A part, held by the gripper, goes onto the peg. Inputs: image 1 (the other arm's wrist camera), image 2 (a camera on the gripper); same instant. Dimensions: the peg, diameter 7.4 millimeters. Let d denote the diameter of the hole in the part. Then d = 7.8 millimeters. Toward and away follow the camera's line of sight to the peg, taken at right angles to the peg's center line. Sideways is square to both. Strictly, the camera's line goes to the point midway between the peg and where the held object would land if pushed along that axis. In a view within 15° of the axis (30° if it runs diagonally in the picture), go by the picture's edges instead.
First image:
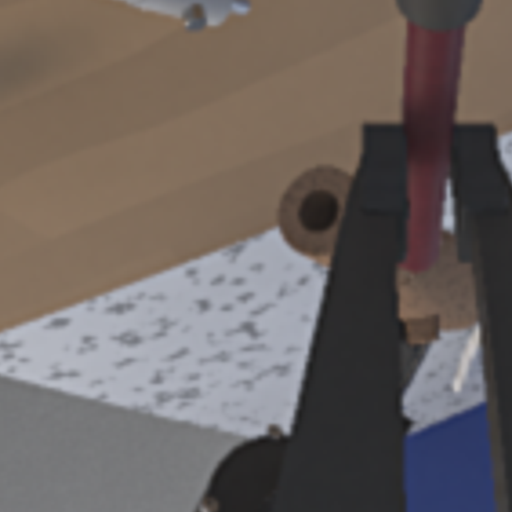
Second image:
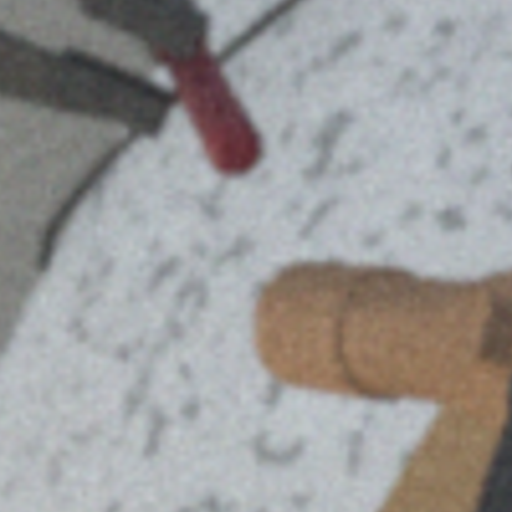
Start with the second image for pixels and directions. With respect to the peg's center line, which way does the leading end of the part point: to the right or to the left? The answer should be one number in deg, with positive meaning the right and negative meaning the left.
-29.6

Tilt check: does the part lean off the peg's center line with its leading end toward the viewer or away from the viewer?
Away

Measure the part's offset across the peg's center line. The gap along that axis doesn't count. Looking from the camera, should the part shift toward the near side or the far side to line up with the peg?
Near side
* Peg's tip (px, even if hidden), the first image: (415, 256)
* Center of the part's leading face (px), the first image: (318, 210)
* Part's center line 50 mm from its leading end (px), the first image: (422, 272)
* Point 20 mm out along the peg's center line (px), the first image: (409, 317)
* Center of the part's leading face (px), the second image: (303, 324)
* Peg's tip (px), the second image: (237, 153)
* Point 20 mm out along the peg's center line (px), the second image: (267, 207)
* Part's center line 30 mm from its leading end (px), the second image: (462, 343)
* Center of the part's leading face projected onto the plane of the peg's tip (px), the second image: (290, 298)
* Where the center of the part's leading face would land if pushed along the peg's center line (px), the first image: (318, 182)

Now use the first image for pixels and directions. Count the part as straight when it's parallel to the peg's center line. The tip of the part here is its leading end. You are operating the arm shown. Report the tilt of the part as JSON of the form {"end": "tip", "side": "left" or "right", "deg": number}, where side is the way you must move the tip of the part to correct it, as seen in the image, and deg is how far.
{"end": "tip", "side": "right", "deg": 23.8}

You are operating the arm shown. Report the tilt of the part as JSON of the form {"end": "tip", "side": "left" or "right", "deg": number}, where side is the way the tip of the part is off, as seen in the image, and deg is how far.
{"end": "tip", "side": "left", "deg": 23.8}
